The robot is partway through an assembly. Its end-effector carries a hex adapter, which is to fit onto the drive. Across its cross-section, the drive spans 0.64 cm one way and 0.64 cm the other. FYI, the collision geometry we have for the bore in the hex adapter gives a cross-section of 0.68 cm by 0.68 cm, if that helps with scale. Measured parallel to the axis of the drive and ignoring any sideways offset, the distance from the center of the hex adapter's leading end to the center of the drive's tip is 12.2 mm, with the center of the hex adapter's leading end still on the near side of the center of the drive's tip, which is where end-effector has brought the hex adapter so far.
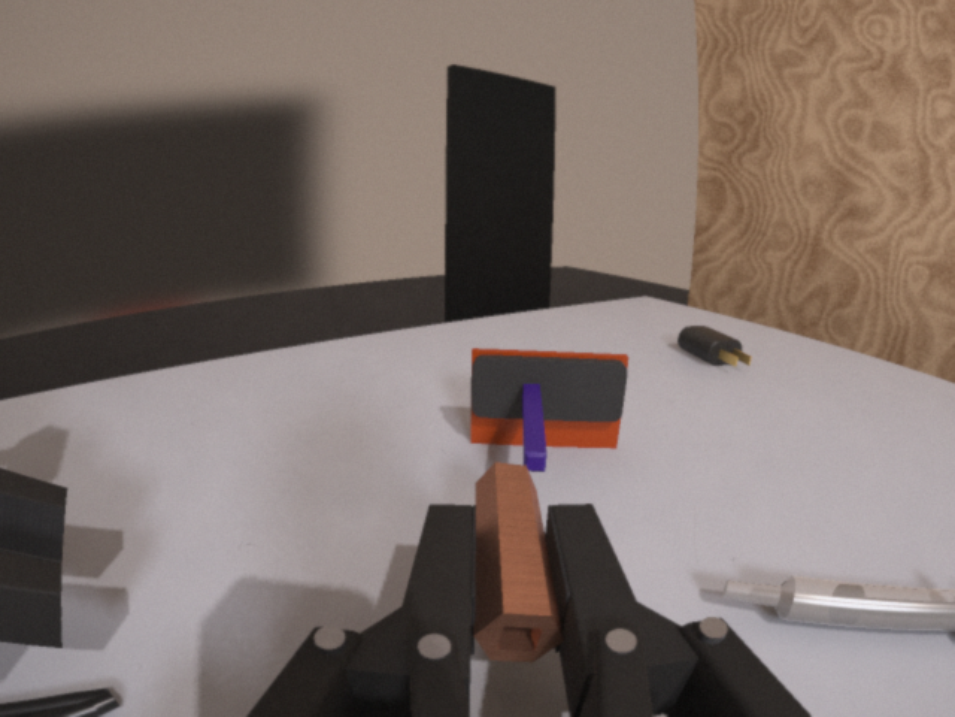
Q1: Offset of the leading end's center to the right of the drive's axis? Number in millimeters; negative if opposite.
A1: -7.6

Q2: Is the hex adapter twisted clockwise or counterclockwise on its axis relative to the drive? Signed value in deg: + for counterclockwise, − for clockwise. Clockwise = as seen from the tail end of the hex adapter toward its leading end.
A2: -7

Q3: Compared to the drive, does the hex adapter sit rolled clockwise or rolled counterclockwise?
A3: Clockwise

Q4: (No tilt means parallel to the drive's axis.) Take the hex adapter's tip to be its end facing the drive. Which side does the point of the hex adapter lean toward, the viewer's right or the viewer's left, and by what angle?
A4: The viewer's left, 5°

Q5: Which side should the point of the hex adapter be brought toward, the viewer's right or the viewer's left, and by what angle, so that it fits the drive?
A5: The viewer's right, 5°

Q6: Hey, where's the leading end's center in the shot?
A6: (506, 485)

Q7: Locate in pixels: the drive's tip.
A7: (534, 463)

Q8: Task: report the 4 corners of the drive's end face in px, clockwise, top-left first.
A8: (526, 455), (545, 456), (543, 472), (524, 471)

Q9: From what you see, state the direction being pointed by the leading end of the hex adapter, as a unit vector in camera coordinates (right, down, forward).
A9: [0.00, -0.32, 0.95]

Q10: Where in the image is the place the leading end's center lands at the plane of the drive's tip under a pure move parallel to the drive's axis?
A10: (507, 462)
